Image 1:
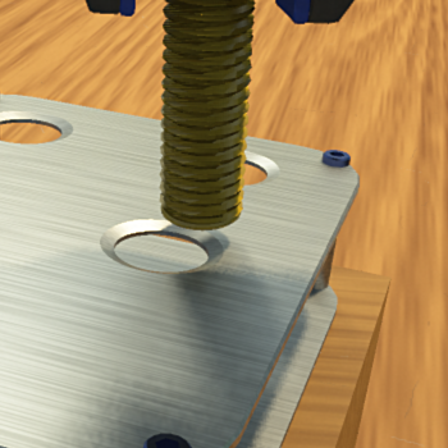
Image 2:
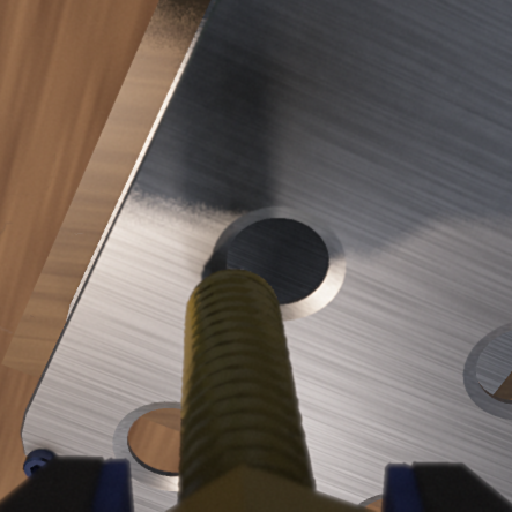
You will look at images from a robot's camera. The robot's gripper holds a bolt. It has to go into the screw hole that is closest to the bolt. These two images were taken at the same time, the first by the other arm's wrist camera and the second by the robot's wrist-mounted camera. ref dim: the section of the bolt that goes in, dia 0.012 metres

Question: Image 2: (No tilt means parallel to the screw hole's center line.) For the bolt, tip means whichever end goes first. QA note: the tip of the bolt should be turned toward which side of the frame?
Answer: Right

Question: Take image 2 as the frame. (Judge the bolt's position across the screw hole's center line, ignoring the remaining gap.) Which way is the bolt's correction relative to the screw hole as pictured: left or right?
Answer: Right

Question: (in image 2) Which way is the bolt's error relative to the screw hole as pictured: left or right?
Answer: Left

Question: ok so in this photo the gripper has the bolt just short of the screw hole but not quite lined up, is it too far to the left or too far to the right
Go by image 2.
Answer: too far to the left

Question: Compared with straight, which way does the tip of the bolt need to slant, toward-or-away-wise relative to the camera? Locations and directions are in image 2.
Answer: Toward the camera

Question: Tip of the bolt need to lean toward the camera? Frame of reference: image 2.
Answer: Yes

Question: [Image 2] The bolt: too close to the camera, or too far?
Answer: Too far
